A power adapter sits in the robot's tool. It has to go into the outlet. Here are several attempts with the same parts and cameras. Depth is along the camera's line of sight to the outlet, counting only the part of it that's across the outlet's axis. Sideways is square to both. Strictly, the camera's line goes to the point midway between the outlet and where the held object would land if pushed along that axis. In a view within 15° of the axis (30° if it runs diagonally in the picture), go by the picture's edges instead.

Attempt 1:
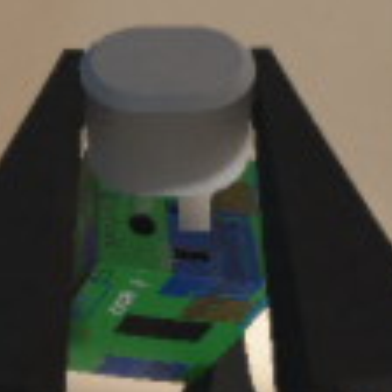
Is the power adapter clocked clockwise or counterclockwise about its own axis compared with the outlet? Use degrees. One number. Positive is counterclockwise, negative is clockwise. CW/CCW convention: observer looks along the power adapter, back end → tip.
-4

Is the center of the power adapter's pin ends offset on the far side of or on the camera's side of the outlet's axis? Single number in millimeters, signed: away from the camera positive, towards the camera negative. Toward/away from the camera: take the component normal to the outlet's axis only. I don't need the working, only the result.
-1.3

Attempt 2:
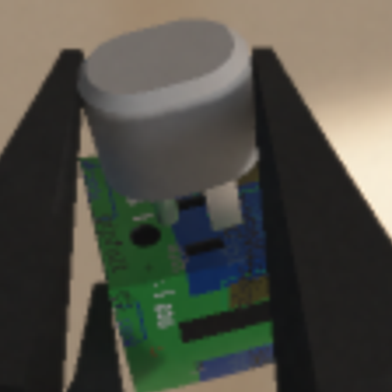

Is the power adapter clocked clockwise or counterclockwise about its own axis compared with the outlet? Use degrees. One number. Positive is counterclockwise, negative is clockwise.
0

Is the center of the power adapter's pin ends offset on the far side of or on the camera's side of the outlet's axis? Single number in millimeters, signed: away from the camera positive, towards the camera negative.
+1.8

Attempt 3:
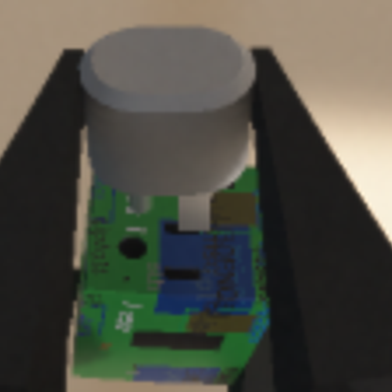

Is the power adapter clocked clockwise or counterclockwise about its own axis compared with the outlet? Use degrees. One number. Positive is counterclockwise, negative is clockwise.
0

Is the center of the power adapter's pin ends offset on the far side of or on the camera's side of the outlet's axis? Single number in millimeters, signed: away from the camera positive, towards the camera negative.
+1.7

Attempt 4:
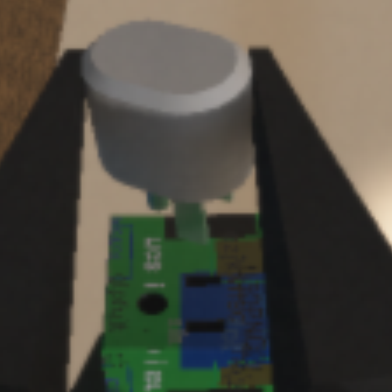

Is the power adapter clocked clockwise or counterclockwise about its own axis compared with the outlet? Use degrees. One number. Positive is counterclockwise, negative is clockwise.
-27

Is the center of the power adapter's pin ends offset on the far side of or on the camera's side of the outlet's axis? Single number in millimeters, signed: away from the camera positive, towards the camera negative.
+12.2

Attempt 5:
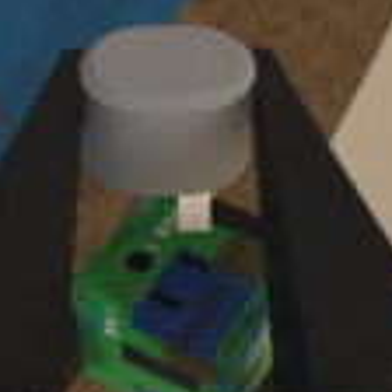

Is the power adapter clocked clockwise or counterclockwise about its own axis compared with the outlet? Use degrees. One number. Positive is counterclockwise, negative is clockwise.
+31

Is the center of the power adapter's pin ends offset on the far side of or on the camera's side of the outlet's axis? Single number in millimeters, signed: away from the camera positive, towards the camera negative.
+2.4

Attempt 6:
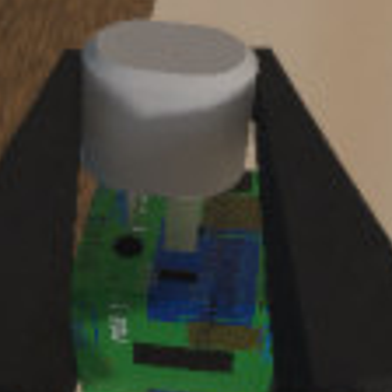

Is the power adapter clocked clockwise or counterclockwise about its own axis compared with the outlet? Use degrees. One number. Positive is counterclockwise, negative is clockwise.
+1

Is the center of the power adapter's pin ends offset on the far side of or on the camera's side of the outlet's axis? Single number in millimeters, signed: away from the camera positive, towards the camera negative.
+2.5

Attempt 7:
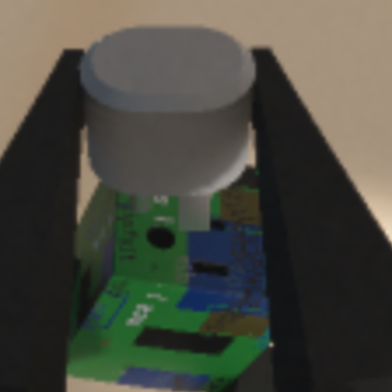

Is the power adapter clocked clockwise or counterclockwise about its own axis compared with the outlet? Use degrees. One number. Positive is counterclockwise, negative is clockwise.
0

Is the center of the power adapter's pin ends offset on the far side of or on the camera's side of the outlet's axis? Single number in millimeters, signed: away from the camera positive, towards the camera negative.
+1.4

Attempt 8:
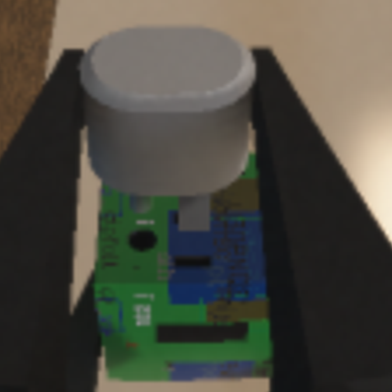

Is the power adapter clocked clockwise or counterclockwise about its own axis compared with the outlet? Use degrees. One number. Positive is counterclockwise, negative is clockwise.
0

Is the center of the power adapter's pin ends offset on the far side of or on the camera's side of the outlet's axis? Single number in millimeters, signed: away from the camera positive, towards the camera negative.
0.0
